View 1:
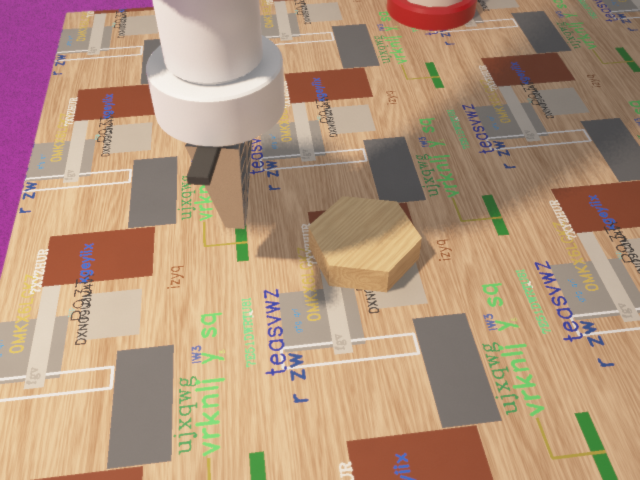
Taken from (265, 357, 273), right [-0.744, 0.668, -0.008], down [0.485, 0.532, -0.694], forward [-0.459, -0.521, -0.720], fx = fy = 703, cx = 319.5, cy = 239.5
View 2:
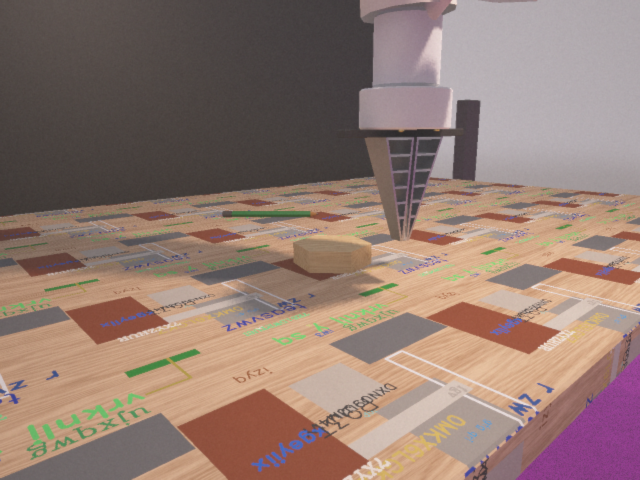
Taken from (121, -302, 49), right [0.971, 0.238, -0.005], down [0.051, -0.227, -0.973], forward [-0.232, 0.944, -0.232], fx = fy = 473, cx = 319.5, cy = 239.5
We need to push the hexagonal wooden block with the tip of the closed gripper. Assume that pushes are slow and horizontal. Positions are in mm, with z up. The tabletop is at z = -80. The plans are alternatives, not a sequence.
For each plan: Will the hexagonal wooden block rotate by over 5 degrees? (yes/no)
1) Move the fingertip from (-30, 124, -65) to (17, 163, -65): yes
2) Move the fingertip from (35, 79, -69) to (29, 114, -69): no
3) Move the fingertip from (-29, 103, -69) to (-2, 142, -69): yes
